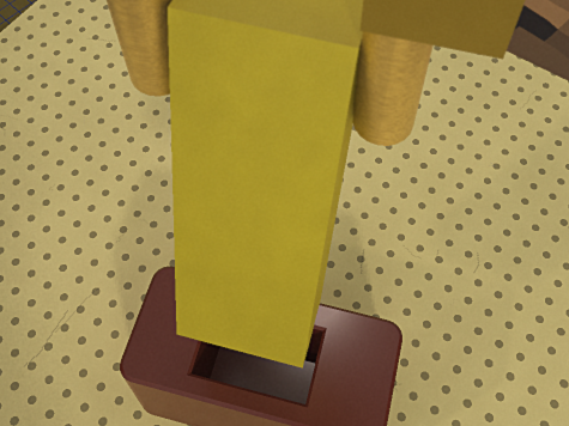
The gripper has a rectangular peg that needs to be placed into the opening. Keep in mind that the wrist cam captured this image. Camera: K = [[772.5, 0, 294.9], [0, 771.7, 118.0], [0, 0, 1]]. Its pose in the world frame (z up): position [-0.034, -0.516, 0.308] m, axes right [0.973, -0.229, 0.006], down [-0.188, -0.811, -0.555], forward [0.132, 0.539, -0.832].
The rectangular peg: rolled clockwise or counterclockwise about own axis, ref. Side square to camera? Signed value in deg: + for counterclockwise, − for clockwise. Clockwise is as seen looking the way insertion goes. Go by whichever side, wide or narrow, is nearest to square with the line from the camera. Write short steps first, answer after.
Across its tip, its midline runs from (190, 301) to (311, 333)
Square to the camera, that would run from (187, 312) to (313, 321)
So it's rolled about 12° clockwise
Answer: -12
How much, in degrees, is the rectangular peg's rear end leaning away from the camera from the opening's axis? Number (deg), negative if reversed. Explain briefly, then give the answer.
Tip at (250, 317)
50 mm back along its center line: (259, 206)
If it were straight, that would be at (241, 248)
The difference has a component of 42.0 px farther from the camera
At about 3.57 px/mm, that's 42.0 / 3.57 = 11.8 mm
Its rear end leans asin(11.8 / 50) = 14° that way, so its tip points closer to the camera
Answer: 14
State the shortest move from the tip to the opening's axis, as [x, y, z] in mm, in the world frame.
[1.0, -0.5, 0.0]
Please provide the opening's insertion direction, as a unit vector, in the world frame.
[0.00, 0.00, -1.00]
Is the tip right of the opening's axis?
No
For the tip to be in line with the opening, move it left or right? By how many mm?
1.0 mm right
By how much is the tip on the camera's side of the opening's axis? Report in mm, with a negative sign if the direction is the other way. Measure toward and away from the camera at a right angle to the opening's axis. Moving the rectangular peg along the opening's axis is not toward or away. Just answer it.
-0.5
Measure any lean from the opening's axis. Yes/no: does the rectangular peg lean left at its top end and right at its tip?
no
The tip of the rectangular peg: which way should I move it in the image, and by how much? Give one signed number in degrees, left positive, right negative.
-7°
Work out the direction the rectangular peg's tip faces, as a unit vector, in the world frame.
[-0.14, -0.22, -0.96]
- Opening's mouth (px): (257, 351)
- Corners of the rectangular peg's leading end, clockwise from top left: (203, 270), (320, 300), (302, 368), (176, 334)
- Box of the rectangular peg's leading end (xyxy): [176, 270, 320, 368]
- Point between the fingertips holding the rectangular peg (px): (271, 93)
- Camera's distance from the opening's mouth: 27.2 cm
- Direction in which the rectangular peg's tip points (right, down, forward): [-0.09, 0.74, 0.66]
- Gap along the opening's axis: 32.8 mm
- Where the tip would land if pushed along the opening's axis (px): (254, 350)
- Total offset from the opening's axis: 1.1 mm
